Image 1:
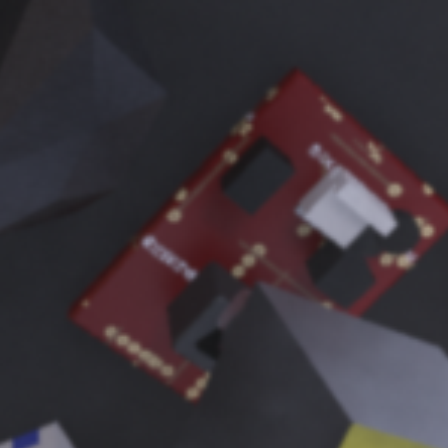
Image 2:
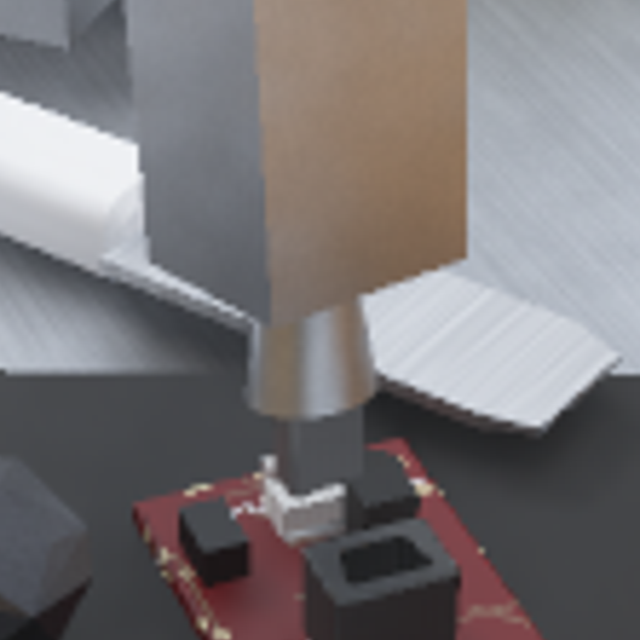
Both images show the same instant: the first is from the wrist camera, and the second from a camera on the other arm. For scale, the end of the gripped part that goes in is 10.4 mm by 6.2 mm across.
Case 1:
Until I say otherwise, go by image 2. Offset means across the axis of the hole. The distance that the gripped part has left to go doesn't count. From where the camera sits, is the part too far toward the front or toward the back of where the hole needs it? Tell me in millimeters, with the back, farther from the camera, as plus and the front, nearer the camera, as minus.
+6 mm

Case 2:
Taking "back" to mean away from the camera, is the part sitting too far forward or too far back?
too far back

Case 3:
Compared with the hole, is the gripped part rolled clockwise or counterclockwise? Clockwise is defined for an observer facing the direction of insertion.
counterclockwise

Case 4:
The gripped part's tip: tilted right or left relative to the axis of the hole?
right

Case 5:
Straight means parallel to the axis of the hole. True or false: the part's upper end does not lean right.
true

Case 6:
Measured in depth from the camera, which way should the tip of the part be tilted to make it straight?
Away from the camera

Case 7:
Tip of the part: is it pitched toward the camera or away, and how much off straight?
Toward, 9°

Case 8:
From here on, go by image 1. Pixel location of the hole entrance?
[233, 350]

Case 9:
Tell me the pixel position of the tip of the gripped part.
[256, 314]

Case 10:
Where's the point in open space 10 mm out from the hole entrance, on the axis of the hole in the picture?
[241, 388]

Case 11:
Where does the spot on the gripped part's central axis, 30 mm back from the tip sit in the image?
[321, 417]

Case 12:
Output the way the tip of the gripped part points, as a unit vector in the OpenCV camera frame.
[-0.41, -0.31, 0.86]

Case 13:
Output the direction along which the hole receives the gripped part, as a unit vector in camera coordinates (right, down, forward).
[-0.29, -0.42, 0.86]

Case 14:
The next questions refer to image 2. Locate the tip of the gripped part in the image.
[316, 477]

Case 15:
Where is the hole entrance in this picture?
[381, 558]

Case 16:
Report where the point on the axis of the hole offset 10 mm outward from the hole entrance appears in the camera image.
[383, 485]

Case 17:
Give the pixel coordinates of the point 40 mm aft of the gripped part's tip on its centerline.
[299, 118]

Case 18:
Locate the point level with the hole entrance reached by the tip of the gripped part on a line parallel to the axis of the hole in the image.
[315, 522]

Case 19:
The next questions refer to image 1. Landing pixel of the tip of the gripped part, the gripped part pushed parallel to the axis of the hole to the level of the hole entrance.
[250, 293]
